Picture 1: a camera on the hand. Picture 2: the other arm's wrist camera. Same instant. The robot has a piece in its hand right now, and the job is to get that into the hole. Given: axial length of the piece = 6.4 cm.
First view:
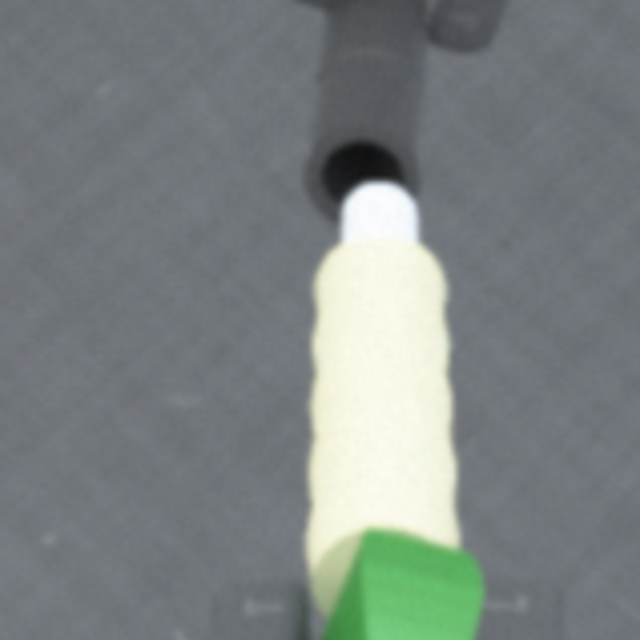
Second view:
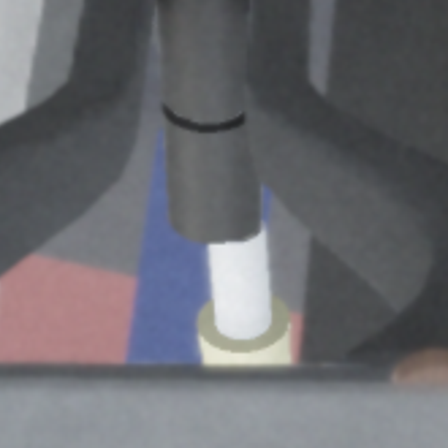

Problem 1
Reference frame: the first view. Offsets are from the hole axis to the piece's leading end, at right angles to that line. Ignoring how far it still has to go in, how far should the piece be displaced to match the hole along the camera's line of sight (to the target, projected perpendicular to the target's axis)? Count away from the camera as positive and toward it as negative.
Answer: -1.8 mm

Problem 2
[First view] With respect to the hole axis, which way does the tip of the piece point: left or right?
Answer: Left

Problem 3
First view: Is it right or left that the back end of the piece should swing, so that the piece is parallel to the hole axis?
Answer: Left

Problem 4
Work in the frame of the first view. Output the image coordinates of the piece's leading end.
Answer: (379, 215)

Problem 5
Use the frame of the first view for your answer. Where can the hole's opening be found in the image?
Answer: (362, 178)

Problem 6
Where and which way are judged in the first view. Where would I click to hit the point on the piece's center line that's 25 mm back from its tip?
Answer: (381, 382)

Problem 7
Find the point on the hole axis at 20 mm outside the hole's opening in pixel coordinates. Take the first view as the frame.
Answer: (351, 305)

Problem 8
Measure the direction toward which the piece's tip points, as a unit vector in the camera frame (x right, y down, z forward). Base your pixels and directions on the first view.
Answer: [-0.04, -0.57, 0.82]

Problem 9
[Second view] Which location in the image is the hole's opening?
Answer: (215, 213)

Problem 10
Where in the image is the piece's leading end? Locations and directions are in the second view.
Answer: (236, 225)

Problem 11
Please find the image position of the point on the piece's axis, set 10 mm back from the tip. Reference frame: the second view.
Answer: (242, 304)

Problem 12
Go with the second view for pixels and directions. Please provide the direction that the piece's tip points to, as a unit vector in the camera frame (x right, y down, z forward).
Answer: [-0.06, -0.90, -0.43]

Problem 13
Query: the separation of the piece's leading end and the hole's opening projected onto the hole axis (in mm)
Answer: 2.6

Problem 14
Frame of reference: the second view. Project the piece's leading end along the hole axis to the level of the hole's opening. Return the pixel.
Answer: (235, 204)

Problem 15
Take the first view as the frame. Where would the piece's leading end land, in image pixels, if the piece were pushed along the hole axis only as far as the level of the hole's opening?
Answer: (380, 199)
